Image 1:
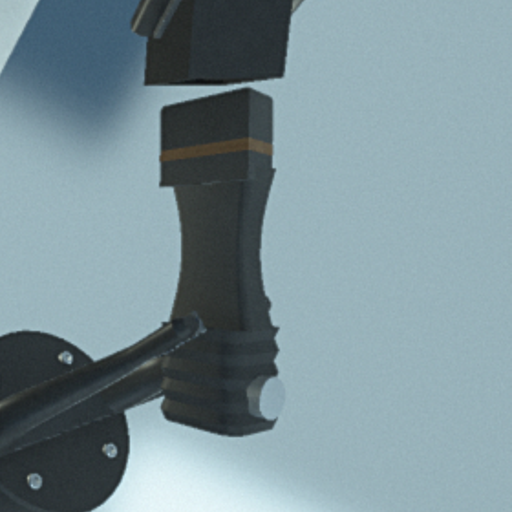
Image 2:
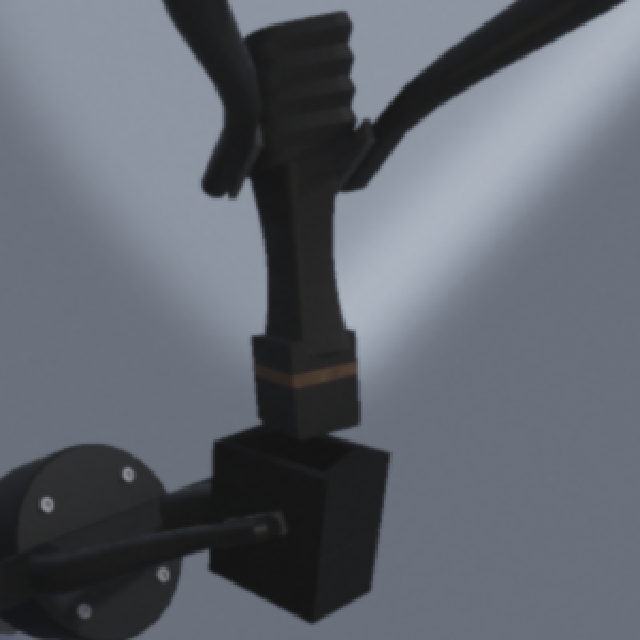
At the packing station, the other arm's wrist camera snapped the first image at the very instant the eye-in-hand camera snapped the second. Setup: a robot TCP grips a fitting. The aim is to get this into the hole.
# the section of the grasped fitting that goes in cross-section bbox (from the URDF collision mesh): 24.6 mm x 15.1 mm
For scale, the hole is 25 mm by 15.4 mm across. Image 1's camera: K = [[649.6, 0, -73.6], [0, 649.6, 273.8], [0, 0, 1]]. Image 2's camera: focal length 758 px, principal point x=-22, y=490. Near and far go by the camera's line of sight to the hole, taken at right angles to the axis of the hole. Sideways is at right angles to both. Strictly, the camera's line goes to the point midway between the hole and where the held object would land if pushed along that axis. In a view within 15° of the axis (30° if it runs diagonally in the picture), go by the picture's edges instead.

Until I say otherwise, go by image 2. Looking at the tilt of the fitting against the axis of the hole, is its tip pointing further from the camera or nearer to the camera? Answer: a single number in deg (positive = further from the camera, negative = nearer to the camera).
-6

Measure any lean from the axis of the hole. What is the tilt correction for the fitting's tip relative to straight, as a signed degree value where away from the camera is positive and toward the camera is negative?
+6°

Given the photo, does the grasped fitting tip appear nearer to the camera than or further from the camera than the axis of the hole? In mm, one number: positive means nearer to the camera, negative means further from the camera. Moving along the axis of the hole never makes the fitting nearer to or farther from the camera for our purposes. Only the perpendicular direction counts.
-3.3

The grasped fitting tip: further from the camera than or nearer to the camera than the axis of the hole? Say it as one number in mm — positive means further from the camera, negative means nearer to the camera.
3.3

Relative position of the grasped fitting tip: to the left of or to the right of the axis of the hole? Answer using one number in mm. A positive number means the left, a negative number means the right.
-2.0

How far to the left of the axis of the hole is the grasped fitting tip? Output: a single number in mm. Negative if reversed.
-2.0

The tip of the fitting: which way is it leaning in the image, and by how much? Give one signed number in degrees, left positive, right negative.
-8°

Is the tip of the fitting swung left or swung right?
It's swung right.

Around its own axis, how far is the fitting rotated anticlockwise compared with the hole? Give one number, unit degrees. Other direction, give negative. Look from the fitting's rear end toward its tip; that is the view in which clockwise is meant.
-31

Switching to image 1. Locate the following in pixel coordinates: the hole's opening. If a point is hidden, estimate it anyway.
x=207, y=82

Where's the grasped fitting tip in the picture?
x=221, y=100

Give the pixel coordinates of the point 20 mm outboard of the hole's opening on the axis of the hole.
x=199, y=164

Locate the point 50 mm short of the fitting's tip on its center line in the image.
x=218, y=302

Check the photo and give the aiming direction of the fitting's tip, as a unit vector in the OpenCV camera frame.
[0.00, -1.00, -0.04]

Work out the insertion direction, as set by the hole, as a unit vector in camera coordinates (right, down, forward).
[0.00, -0.97, -0.22]

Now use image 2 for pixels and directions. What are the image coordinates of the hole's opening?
x=298, y=446

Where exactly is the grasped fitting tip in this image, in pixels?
x=309, y=424

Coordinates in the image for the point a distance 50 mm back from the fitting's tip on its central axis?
x=293, y=194

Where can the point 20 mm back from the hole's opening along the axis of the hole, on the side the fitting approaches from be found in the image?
x=305, y=361

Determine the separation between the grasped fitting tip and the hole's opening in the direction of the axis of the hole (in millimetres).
4.2 mm

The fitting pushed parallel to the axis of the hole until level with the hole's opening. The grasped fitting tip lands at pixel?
x=308, y=441

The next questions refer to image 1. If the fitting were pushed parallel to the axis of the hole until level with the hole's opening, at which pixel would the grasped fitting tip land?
x=223, y=82

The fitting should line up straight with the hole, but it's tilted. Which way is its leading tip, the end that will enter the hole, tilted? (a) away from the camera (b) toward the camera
a

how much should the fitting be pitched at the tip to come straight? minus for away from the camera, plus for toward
+10°
